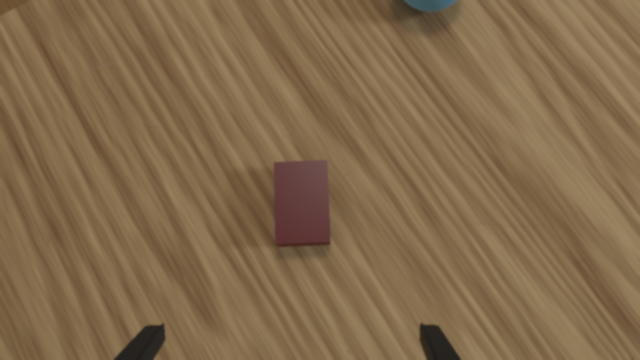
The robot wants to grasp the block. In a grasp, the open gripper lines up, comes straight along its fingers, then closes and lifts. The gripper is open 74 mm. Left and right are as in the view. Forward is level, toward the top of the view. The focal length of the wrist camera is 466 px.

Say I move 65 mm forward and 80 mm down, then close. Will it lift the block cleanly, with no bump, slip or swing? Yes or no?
Yes

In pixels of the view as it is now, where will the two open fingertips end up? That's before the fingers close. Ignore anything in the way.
[229, 178] and [381, 177]

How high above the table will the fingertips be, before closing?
14 mm

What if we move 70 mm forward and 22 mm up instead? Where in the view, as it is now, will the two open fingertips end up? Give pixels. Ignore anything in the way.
[157, 77] and [422, 75]
